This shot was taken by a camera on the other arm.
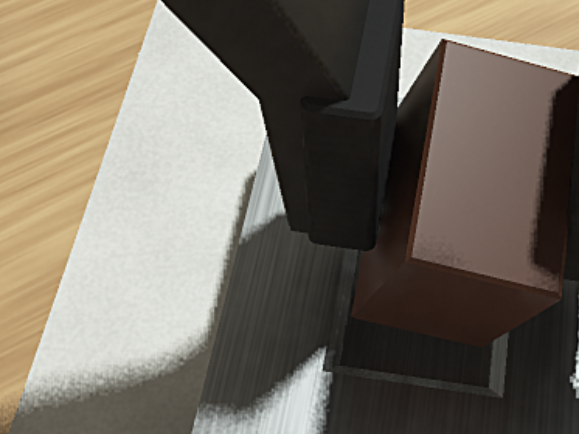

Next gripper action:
Tilt the held object's upper end 14° left and 9° away from the camera, pivoting on its leading end. Move the held object 2.2 mm toward the camera. Then push it straight in.
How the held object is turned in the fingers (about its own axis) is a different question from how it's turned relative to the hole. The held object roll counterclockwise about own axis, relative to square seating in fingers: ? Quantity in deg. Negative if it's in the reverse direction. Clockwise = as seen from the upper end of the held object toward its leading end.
-1
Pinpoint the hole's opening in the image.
(427, 269)
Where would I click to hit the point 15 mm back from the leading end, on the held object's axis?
(468, 196)
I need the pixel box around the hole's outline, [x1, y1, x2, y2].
[337, 169, 508, 382]
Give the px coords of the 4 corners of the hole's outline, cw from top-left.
(371, 169), (508, 188), (490, 382), (337, 360)
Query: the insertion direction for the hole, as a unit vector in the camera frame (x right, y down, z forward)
[-0.03, 0.56, 0.83]
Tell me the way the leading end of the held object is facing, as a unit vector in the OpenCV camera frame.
[-0.24, 0.37, 0.90]
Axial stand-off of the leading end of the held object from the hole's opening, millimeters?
5.9 mm
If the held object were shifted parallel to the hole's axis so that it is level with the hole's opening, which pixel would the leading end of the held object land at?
(428, 255)
